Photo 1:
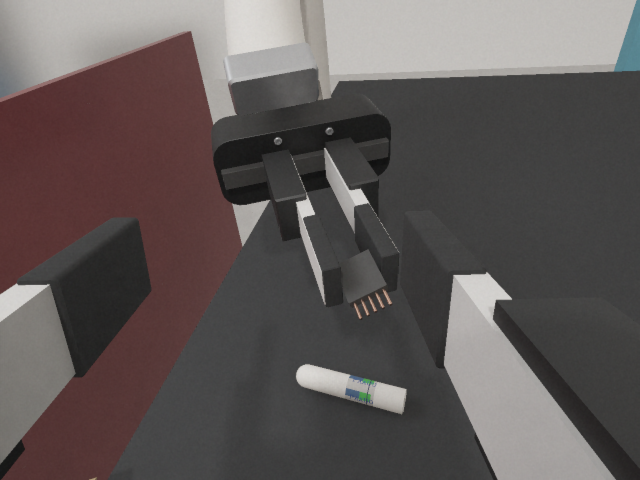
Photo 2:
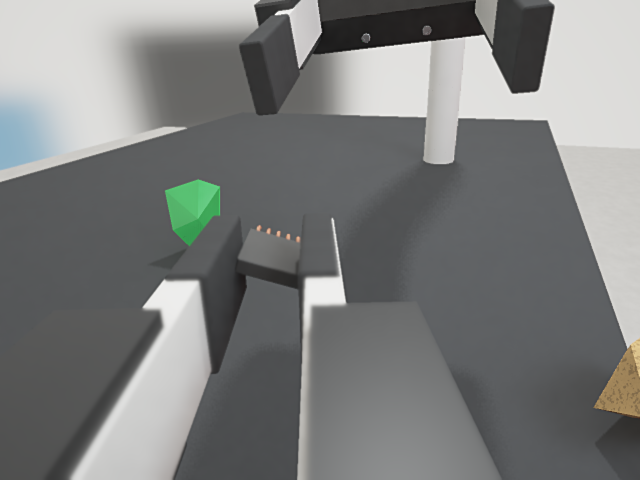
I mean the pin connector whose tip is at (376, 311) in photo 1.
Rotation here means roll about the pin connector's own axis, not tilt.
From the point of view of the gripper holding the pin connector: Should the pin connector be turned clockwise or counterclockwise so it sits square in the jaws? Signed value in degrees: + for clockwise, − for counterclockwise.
-19

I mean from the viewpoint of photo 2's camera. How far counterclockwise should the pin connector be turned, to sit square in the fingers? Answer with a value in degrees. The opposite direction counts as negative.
19

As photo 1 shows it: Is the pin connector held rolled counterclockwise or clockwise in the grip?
counterclockwise
